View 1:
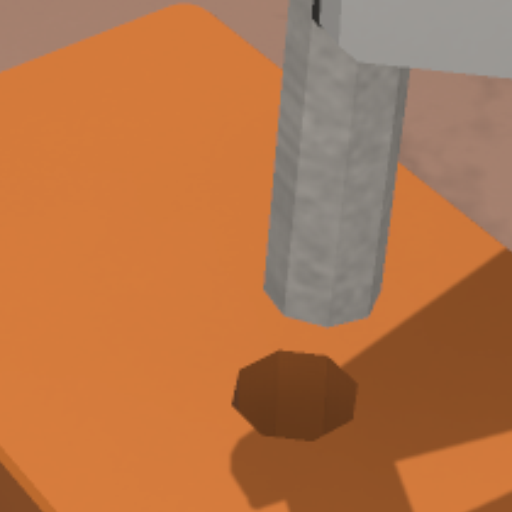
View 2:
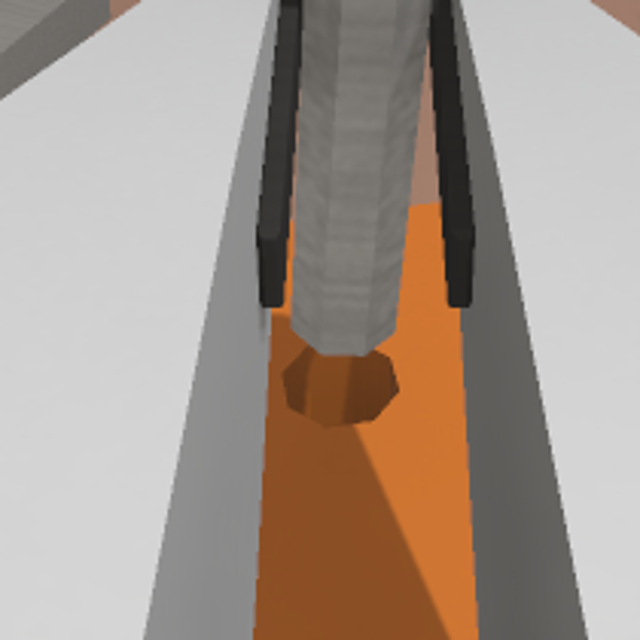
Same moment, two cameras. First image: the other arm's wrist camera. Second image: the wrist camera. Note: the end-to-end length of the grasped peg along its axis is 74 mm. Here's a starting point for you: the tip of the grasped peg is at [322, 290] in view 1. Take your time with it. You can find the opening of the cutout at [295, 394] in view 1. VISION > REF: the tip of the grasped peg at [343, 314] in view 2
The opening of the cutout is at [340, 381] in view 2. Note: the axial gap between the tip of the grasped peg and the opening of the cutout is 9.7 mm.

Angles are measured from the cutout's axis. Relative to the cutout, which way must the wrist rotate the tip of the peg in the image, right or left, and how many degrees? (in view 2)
Right, 3 degrees
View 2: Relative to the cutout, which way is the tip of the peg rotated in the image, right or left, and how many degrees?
Left, 3 degrees
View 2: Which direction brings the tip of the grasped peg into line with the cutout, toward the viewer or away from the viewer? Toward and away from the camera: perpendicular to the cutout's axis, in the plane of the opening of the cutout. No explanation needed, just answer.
away
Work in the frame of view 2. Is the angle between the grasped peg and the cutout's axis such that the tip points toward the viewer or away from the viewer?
away
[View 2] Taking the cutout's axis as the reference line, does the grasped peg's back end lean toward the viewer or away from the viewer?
toward
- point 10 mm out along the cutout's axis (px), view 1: [299, 299]
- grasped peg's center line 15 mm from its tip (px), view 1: [341, 120]
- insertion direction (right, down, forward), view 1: [-0.02, 0.76, 0.64]
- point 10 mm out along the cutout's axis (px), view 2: [338, 293]
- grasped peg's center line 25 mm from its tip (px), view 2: [361, 65]
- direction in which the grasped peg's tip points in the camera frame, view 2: [-0.06, 0.80, 0.60]
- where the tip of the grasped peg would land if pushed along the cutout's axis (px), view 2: [344, 400]
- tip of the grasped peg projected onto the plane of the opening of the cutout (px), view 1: [317, 383]
